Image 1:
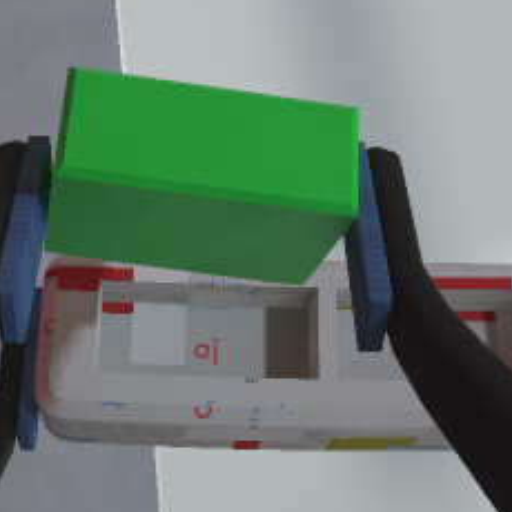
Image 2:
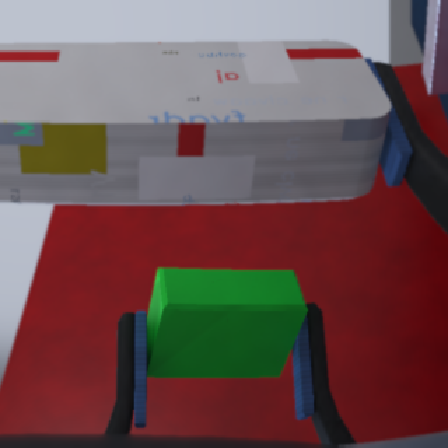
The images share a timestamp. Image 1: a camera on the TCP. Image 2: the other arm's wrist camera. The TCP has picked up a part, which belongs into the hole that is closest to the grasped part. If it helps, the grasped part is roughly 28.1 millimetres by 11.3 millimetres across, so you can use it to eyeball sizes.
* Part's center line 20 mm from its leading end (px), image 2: (211,354)
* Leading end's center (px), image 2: (233,286)
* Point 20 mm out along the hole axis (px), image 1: (218,275)
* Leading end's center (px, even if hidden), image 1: (178,223)

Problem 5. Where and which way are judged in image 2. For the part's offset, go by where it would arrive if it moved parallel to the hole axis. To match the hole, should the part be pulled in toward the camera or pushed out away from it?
Pulled in

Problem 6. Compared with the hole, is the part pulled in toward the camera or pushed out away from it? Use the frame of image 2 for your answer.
Pushed out
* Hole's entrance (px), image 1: (208,329)

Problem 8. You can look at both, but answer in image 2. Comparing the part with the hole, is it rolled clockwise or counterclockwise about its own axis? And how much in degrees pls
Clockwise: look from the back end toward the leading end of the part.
Clockwise, 3°
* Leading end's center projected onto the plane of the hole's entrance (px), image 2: (252,155)
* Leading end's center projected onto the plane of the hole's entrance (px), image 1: (170,317)

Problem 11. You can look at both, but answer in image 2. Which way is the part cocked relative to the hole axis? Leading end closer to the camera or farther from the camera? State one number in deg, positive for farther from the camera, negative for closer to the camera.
4

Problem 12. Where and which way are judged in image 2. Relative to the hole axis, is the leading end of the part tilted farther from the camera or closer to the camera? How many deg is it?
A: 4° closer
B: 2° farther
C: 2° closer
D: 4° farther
D
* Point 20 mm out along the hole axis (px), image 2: (212,251)

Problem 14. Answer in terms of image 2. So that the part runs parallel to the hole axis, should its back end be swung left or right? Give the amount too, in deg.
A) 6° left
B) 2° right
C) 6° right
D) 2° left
C

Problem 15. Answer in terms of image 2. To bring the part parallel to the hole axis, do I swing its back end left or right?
Right
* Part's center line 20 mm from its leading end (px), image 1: (210,145)
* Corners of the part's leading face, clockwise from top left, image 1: (63,166), (298,198), (293,280), (51,248)

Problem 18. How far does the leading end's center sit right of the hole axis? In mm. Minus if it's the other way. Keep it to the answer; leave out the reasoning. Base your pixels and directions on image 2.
4.8
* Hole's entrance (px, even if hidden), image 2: (222,162)

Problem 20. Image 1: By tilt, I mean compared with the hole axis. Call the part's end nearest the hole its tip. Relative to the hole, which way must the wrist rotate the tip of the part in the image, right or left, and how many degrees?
Right, 7 degrees

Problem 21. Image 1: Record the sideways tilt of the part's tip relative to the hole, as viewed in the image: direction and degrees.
Left, 7°
